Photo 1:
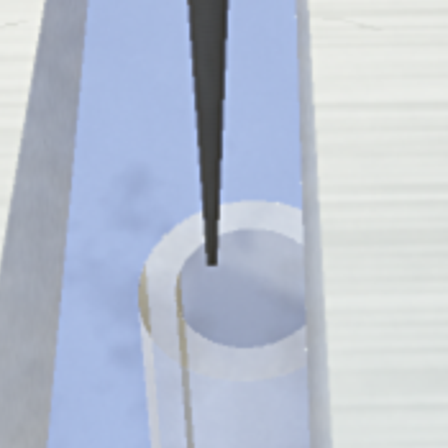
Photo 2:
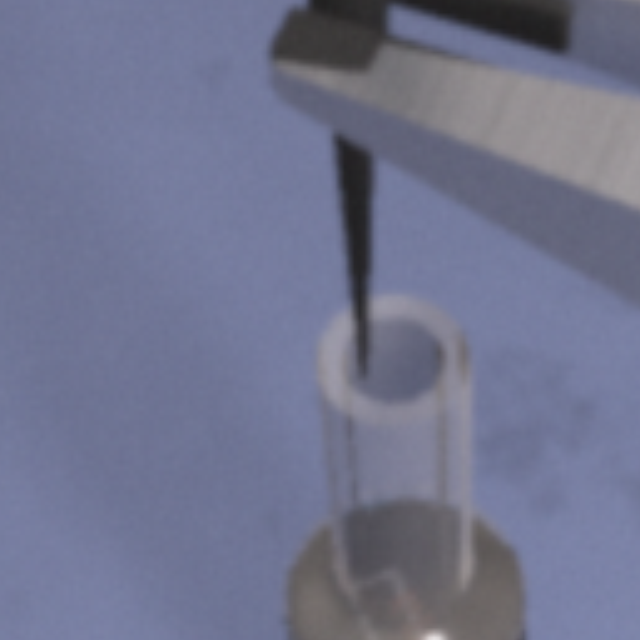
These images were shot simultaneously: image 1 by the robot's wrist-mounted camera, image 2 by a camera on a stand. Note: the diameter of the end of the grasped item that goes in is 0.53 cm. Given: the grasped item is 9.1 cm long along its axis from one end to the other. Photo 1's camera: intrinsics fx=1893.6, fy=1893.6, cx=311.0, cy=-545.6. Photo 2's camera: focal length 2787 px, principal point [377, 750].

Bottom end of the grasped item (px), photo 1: [211, 262]
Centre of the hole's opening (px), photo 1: [248, 286]
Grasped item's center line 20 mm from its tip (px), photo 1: [209, 94]
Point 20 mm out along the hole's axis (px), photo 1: [239, 117]
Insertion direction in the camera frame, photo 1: [0.02, 0.91, 0.41]
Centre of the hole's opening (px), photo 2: [393, 360]
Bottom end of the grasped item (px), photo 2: [363, 373]
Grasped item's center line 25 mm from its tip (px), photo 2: [358, 254]
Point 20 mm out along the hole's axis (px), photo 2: [388, 269]
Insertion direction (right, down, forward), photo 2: [0.03, 0.43, 0.90]
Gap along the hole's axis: 0.2 mm
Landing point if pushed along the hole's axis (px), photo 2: [363, 374]
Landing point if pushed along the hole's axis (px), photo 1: [211, 263]
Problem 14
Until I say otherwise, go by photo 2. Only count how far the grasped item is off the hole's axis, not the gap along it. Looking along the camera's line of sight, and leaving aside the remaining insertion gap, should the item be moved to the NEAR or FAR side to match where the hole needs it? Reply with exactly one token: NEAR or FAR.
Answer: FAR
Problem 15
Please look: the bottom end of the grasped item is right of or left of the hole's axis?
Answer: Left
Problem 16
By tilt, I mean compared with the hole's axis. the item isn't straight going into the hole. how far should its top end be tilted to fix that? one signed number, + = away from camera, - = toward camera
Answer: -2°
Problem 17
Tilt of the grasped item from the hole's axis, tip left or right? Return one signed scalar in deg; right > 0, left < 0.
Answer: -1
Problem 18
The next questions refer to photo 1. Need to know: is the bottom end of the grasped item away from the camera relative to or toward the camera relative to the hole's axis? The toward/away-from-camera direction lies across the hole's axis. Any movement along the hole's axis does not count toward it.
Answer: Away
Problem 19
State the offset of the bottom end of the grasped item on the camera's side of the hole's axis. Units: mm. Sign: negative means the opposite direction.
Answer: -2.9
